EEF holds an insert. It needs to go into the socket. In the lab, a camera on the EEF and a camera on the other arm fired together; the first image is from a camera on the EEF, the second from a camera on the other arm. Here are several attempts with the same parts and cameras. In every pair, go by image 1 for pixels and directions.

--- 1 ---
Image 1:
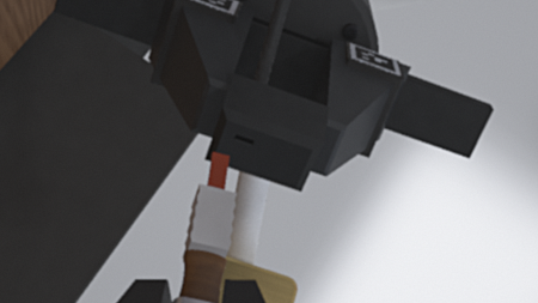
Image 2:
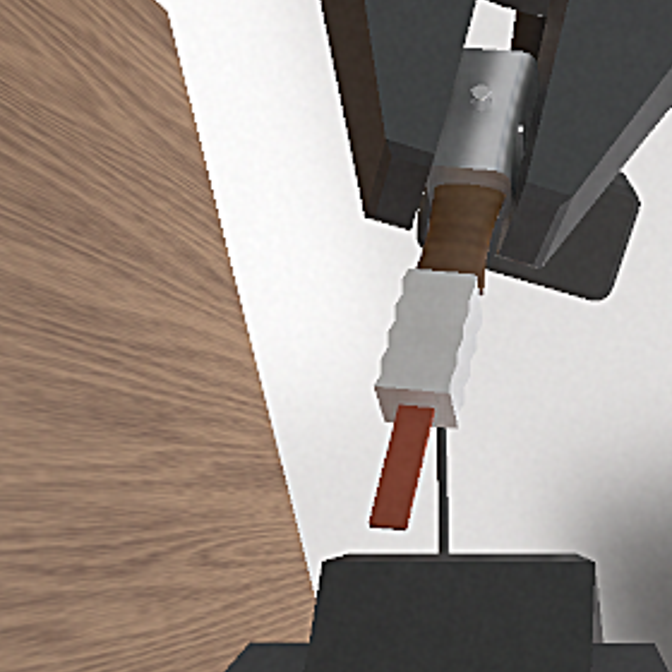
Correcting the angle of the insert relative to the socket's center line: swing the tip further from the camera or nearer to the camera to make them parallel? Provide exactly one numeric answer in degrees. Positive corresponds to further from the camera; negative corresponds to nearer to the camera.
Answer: +2.2
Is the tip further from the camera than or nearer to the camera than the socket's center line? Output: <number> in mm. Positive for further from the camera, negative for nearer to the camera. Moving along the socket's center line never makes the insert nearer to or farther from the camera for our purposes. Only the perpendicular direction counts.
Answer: 0
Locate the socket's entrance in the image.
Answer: [243, 140]

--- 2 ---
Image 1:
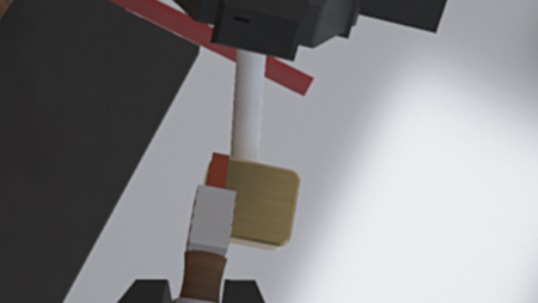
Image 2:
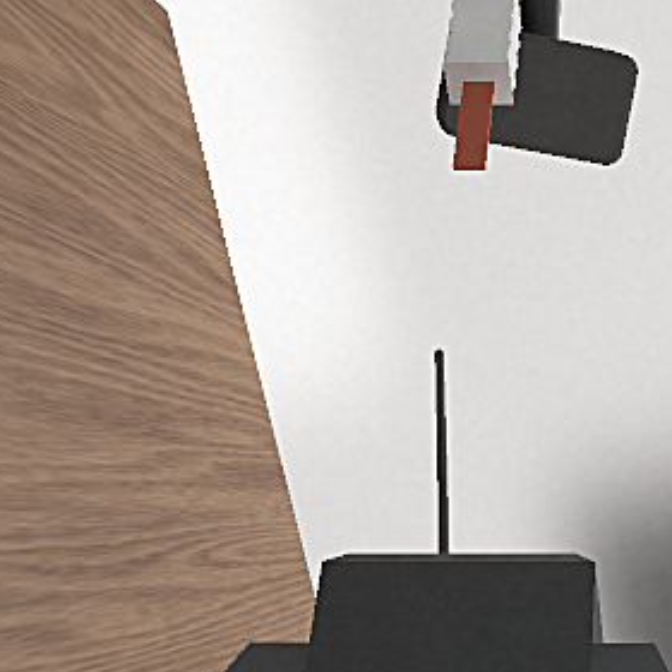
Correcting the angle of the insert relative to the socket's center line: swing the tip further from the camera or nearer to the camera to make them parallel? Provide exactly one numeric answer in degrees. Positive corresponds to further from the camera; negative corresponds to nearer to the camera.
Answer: 0.0
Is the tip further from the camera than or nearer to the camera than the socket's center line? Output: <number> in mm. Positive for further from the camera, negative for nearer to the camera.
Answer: 0
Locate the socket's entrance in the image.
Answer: [241, 20]

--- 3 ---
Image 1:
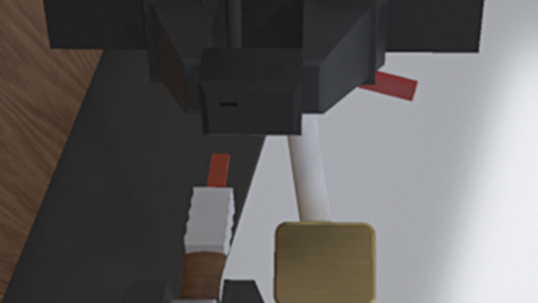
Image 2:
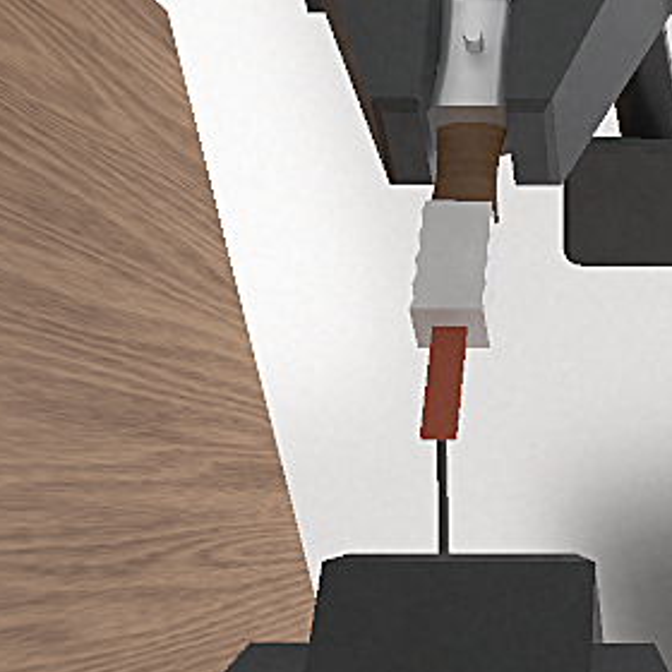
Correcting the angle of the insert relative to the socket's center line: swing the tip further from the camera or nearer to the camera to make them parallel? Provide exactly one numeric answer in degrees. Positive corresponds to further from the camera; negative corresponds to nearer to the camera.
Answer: +0.5
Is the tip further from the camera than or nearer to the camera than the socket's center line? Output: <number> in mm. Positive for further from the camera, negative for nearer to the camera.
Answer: 0
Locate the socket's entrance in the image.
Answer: [228, 105]

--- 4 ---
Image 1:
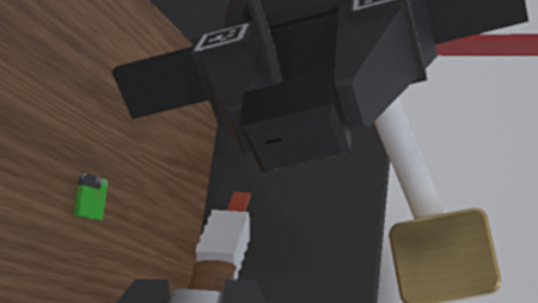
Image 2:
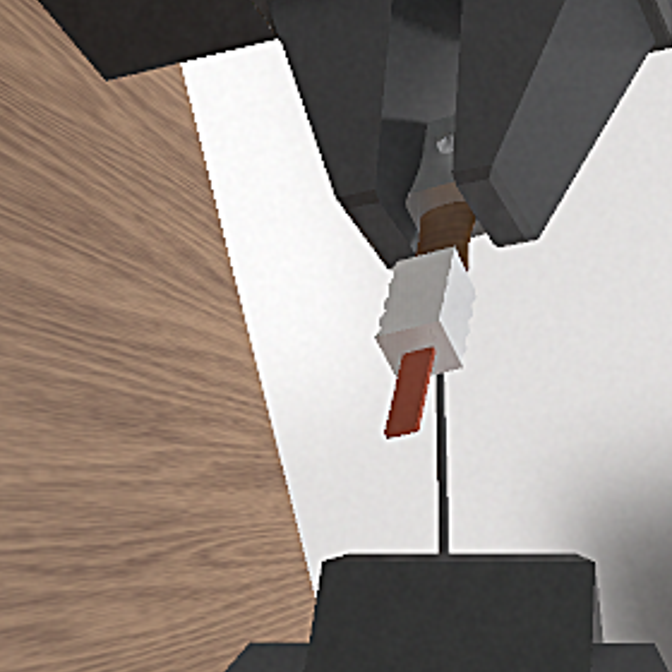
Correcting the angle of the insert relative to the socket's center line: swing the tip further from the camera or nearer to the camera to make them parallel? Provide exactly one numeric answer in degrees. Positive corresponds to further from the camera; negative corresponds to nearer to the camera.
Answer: -14.8
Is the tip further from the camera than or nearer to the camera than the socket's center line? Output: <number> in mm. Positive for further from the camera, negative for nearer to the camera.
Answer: -2
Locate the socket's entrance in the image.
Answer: [273, 141]

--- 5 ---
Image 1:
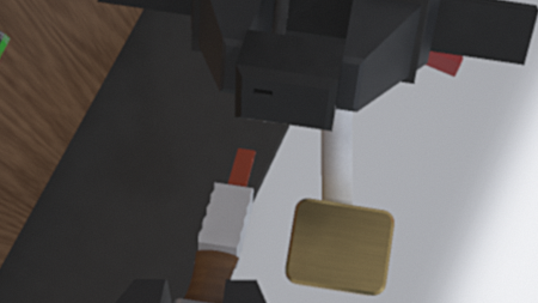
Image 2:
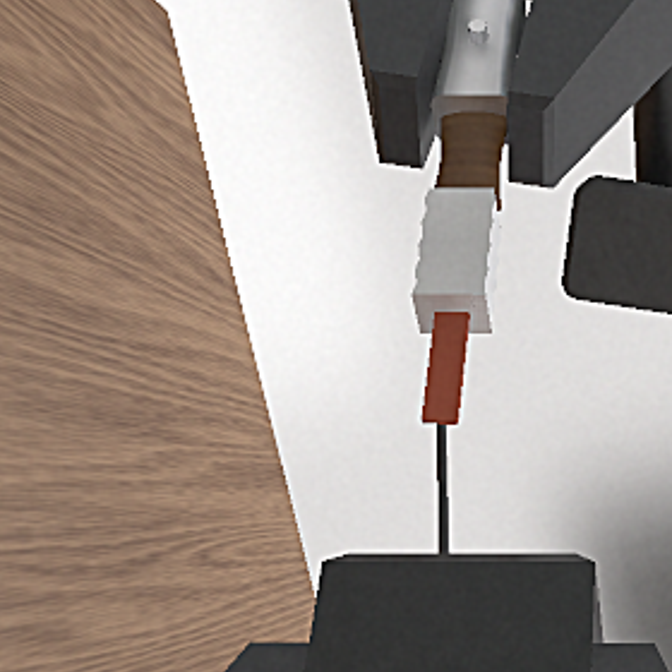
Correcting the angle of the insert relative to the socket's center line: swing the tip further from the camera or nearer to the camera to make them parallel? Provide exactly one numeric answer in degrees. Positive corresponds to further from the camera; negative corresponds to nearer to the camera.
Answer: 0.0
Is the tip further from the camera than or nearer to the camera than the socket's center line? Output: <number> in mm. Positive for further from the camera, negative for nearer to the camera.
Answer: 0
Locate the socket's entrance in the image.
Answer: [262, 92]

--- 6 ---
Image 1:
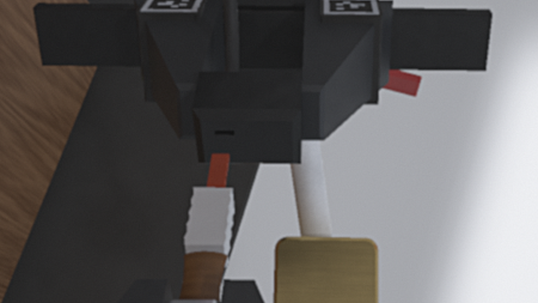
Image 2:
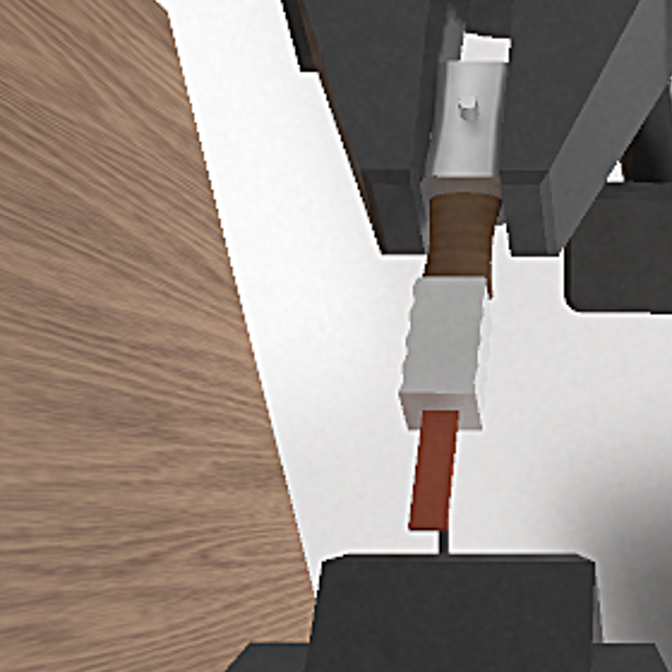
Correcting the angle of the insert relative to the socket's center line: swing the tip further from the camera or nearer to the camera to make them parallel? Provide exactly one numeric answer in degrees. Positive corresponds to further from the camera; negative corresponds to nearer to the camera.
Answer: 0.0
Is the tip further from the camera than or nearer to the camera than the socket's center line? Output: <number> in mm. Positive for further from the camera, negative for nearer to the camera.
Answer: 0
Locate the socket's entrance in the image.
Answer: [224, 133]
